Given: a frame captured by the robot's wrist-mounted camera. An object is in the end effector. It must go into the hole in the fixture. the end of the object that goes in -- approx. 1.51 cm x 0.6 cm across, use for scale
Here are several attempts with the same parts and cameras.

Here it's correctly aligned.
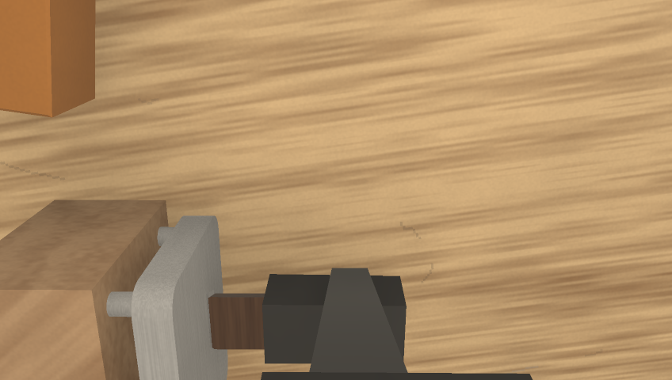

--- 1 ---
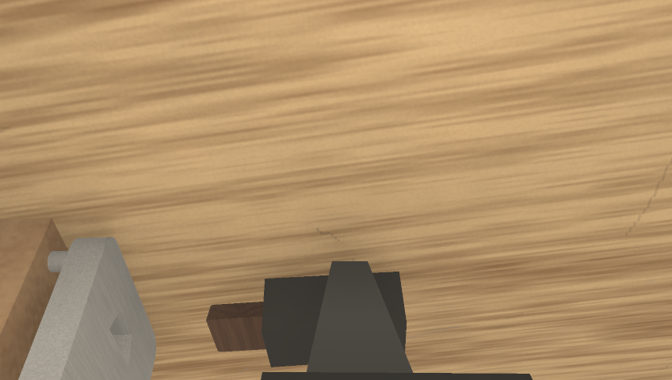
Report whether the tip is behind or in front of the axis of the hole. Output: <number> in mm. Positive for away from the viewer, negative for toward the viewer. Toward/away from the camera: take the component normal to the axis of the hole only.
+2.7
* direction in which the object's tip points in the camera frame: [-1.00, 0.07, 0.01]
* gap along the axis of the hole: 21.8 mm

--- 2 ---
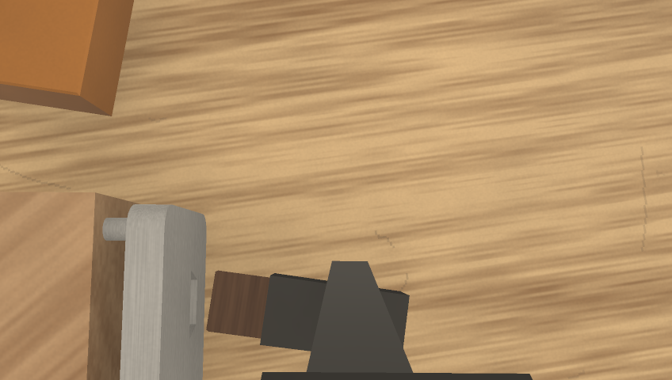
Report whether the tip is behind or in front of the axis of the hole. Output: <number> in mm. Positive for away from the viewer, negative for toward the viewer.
-4.3
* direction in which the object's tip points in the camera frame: [-0.99, -0.14, -0.02]
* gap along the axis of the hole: 5.7 mm

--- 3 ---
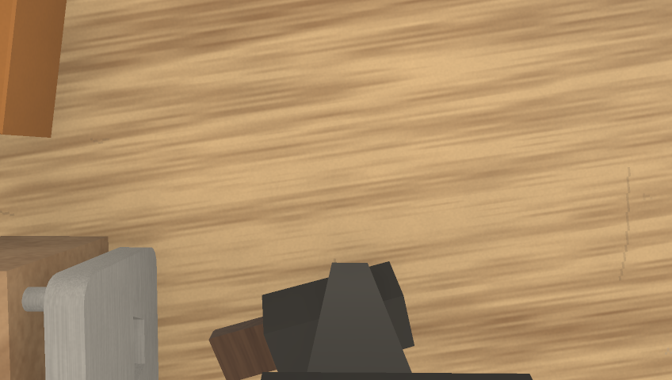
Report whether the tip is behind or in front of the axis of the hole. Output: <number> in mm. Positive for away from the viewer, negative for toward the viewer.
+0.9
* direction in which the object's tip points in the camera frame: [-0.96, 0.26, -0.02]
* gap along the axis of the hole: 19.9 mm

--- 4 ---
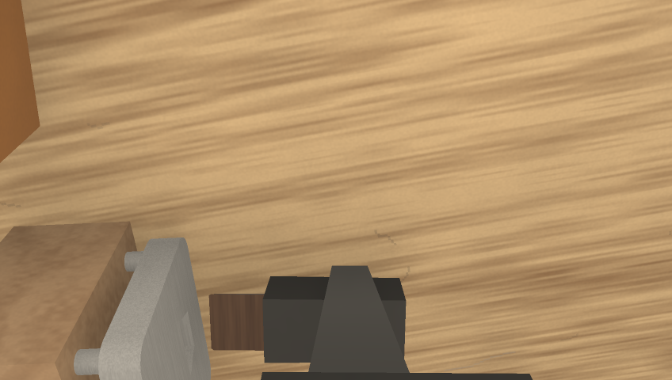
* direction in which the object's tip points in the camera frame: [-1.00, 0.00, 0.00]
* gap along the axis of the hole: 6.3 mm

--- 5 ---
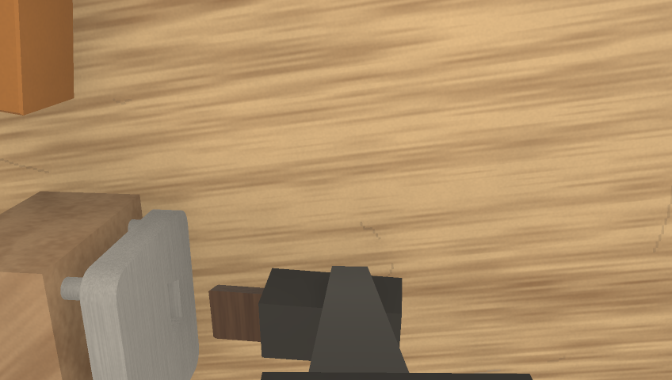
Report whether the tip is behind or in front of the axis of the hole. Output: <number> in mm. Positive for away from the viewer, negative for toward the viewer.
-4.8
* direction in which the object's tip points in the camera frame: [-0.99, -0.05, 0.10]
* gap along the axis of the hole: 12.1 mm

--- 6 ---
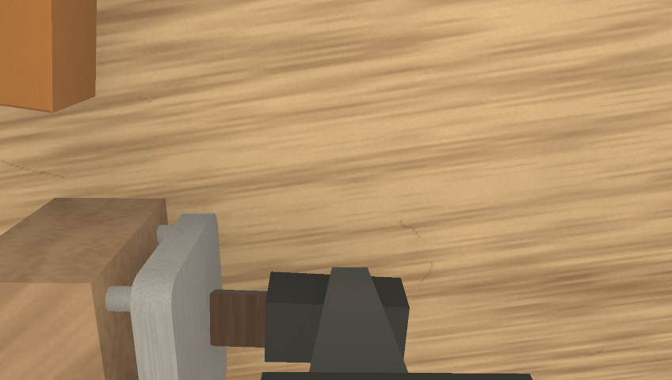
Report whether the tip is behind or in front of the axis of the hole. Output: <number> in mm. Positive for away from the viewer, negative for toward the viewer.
-1.7
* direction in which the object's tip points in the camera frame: [-1.00, -0.04, -0.05]
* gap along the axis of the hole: 0.5 mm

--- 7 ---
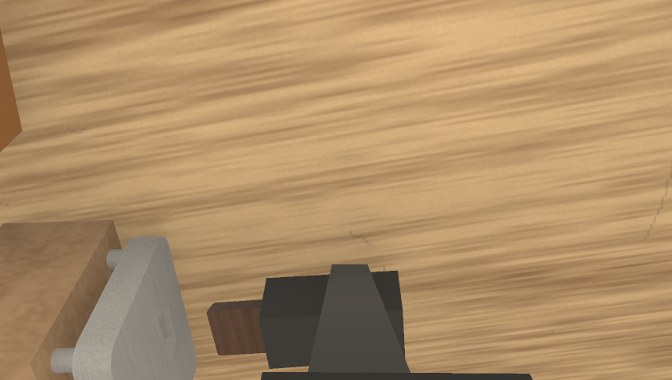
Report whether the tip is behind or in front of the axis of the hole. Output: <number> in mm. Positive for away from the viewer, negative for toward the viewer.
-4.3
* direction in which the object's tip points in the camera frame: [-1.00, 0.08, 0.06]
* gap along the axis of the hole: 13.2 mm
